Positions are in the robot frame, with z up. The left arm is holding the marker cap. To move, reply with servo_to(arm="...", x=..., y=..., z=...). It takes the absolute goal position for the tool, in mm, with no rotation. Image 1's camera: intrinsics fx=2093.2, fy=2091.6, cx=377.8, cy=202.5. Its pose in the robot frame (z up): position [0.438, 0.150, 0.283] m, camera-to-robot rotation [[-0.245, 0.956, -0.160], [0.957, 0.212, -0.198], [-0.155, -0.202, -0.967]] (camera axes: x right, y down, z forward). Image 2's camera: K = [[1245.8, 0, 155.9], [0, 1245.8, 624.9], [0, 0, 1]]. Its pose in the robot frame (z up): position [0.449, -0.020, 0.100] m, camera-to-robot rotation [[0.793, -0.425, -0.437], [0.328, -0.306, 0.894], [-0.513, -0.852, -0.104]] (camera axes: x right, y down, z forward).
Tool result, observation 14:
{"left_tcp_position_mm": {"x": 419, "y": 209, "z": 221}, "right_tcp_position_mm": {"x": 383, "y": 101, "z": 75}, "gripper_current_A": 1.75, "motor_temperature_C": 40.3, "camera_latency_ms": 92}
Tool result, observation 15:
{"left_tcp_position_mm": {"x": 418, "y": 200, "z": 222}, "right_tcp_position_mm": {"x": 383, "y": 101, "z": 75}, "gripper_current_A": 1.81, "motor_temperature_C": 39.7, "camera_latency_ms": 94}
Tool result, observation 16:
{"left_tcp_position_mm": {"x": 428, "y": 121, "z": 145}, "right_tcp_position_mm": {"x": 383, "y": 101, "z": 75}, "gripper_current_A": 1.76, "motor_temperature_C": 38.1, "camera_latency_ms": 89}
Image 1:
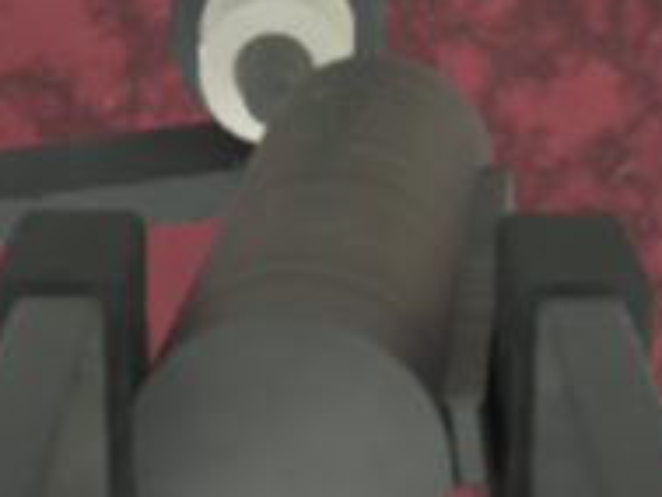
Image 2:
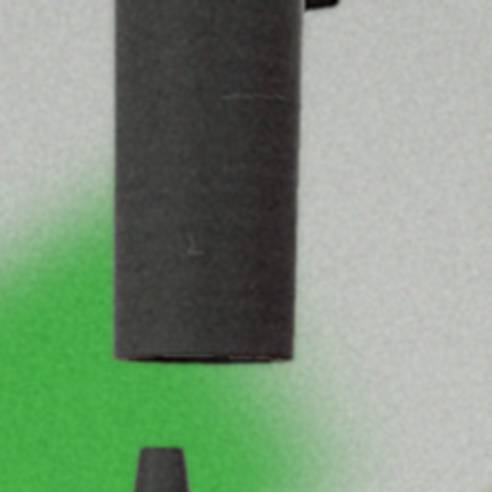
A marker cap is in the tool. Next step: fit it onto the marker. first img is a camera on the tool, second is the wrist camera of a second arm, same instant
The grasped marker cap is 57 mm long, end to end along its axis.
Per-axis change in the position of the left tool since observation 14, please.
{"x": 9, "y": -88, "z": -76}
